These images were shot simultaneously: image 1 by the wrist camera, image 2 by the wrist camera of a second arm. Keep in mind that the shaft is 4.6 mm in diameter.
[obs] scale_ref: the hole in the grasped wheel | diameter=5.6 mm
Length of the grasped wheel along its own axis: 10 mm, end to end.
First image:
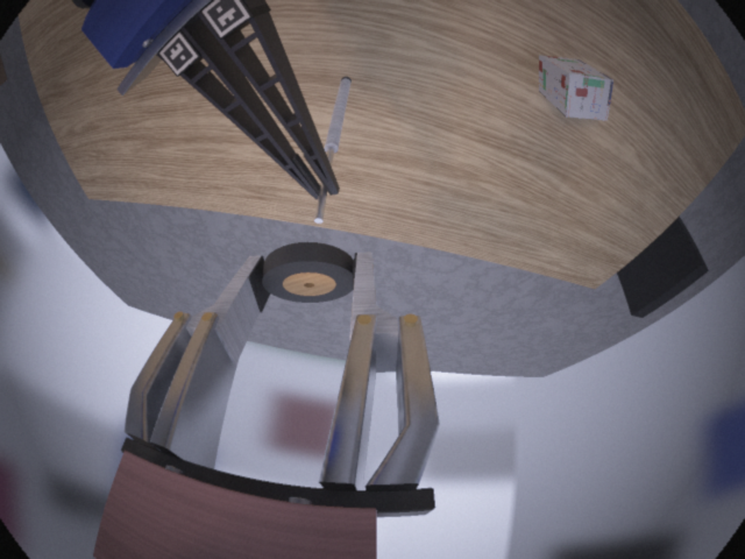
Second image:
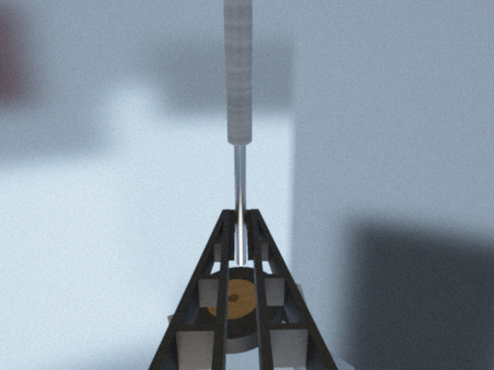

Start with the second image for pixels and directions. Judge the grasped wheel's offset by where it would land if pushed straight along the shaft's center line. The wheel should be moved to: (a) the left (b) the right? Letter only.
b
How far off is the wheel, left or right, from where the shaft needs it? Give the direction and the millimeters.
4.1 mm left
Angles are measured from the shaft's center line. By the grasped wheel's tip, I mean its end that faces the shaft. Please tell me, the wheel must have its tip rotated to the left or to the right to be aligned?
To the right.
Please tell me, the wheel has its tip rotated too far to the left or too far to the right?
Too far to the left.
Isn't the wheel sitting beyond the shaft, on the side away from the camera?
Yes
